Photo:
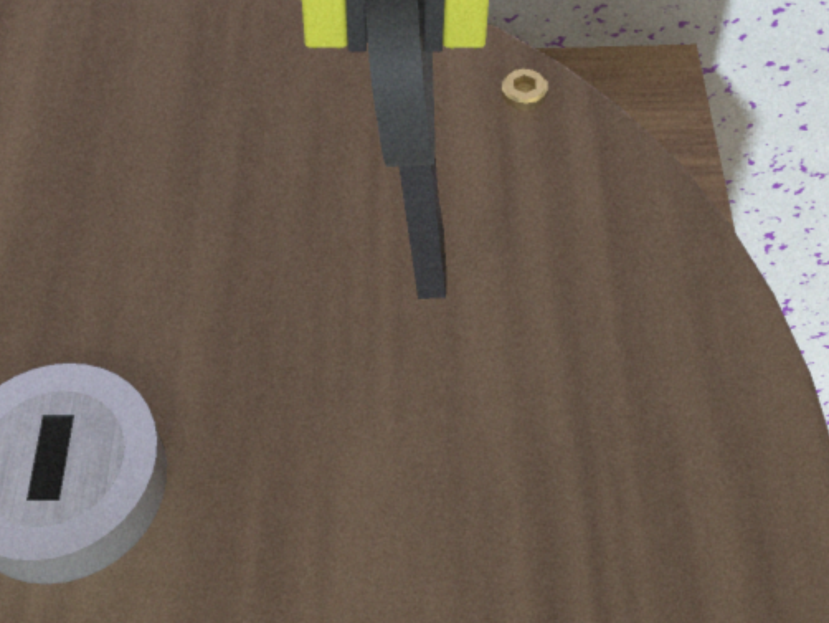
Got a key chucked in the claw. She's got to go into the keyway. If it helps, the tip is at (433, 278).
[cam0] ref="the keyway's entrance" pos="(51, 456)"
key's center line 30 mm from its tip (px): (407, 68)
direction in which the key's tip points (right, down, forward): [0.09, 0.64, 0.76]
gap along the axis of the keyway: 12 mm
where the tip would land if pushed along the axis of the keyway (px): (434, 342)
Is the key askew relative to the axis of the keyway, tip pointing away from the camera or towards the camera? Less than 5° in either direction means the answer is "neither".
neither
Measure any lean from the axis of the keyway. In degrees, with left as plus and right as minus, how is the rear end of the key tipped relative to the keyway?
+3°
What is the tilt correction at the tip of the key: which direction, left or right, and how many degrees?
Left, 3°
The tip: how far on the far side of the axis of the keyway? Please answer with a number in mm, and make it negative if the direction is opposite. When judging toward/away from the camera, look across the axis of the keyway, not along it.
1
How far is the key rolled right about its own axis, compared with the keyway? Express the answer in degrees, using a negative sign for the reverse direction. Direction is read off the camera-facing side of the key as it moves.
0
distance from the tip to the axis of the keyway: 40 mm
